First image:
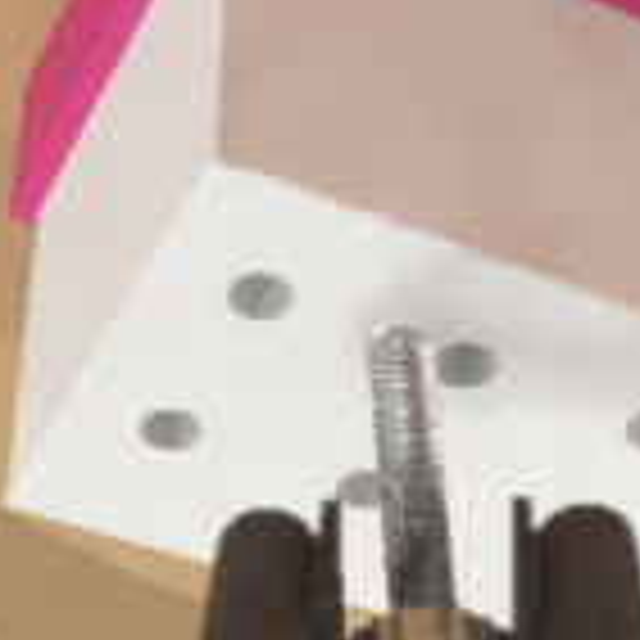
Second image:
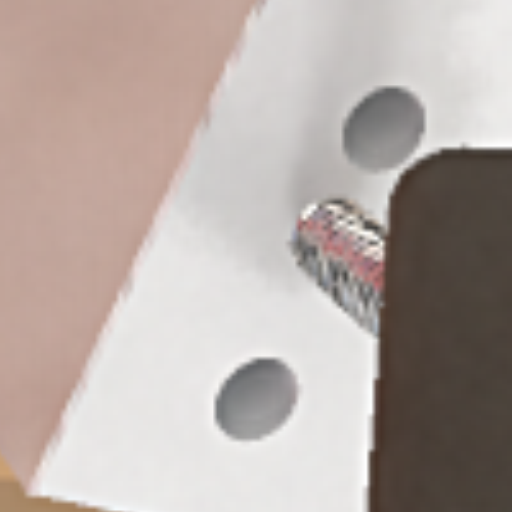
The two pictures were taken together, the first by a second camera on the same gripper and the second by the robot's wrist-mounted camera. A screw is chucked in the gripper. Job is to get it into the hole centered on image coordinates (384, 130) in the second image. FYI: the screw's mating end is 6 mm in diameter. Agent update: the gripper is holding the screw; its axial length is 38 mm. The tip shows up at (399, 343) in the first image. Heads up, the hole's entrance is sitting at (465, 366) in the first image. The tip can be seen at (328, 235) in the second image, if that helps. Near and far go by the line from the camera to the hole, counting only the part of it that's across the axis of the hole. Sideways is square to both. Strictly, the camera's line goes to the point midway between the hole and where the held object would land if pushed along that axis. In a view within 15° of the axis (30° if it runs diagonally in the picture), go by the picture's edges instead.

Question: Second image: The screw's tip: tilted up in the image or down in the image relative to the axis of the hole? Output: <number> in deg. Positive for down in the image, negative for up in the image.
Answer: 2
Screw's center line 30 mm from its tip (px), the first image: (423, 613)
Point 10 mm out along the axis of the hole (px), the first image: (468, 449)
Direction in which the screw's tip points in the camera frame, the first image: [-0.07, -0.81, 0.58]
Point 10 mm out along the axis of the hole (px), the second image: (452, 192)
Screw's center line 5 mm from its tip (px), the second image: (360, 264)
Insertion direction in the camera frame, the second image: [-0.45, -0.28, 0.85]
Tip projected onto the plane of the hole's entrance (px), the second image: (318, 225)
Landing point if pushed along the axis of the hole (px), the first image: (399, 330)

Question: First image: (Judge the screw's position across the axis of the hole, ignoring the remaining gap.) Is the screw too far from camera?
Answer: No
